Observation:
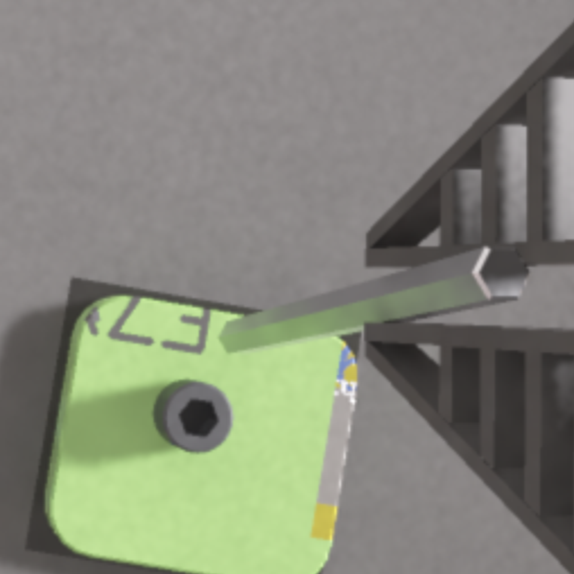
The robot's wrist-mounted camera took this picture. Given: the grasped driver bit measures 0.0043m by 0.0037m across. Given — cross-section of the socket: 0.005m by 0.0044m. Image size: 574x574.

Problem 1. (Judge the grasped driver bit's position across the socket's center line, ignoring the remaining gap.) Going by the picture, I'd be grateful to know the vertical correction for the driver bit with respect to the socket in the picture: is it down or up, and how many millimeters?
Down, 9.7 mm
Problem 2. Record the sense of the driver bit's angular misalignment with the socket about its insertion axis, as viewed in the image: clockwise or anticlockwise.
anticlockwise
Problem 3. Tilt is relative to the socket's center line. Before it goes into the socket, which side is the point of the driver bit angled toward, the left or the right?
It's angled toward the left.
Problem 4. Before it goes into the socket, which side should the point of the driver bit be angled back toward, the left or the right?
It should be angled back toward the right.
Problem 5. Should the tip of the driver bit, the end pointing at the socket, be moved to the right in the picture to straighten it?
Yes
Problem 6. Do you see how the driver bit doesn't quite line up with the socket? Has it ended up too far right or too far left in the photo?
It's ended up too far right.
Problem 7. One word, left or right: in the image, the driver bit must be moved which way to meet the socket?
left
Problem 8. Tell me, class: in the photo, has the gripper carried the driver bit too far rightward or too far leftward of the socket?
It has carried it too far rightward.
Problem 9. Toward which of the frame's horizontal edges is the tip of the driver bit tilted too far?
Toward the bottom edge
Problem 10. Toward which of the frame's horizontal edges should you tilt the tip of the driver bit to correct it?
Toward the top edge
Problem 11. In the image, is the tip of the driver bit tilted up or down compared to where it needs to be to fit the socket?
down
